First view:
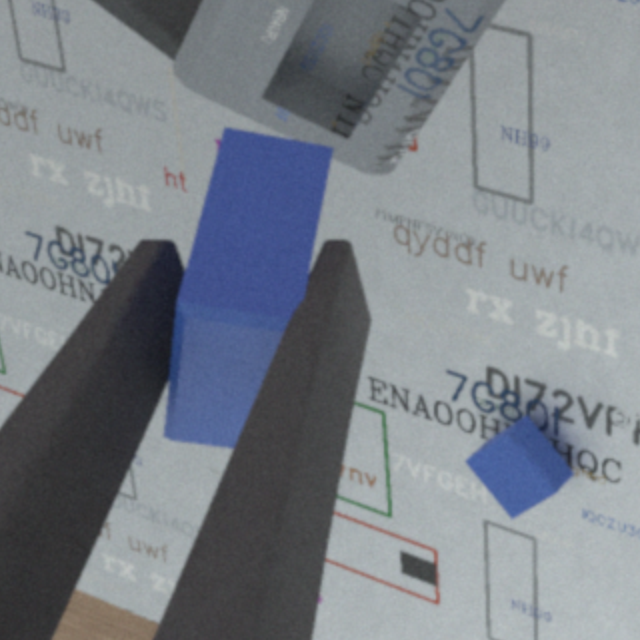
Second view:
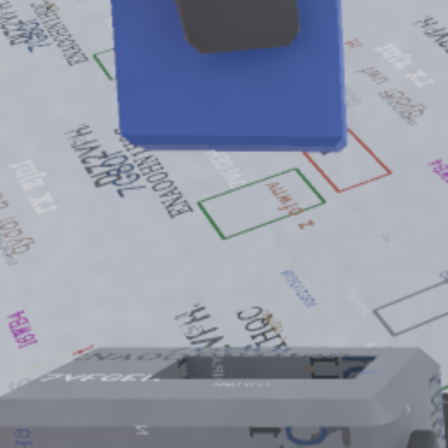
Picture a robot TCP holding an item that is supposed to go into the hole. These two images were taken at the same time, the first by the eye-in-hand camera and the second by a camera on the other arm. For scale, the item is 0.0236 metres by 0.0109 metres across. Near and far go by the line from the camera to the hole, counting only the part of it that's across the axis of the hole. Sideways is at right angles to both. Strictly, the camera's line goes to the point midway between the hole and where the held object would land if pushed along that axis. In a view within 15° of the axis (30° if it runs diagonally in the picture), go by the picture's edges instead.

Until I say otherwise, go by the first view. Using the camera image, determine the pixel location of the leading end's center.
(269, 203)
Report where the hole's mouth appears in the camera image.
(339, 58)
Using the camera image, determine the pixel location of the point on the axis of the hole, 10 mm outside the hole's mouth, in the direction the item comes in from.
(314, 111)
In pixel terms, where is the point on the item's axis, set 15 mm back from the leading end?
(244, 311)
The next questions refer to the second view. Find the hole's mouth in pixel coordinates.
(266, 367)
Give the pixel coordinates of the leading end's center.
(240, 148)
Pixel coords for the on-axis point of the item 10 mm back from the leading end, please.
(235, 59)
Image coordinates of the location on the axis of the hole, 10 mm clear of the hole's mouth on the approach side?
(258, 285)
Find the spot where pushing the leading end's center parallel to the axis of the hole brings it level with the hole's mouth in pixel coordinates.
(263, 367)
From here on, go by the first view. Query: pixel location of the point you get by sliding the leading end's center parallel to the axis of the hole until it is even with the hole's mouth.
(339, 56)
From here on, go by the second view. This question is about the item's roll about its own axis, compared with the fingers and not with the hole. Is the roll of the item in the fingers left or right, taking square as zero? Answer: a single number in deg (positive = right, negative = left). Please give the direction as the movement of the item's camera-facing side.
-21
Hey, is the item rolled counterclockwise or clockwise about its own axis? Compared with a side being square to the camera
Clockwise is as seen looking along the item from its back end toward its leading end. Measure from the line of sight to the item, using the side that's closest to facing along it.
clockwise
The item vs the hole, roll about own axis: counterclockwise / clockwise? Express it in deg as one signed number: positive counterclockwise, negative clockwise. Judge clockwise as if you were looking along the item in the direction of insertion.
13
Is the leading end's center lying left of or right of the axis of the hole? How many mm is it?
0 mm
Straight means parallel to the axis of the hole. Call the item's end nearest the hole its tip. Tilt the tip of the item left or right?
Right
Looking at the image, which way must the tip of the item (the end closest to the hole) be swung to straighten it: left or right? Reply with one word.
right
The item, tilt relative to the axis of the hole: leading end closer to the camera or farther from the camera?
closer
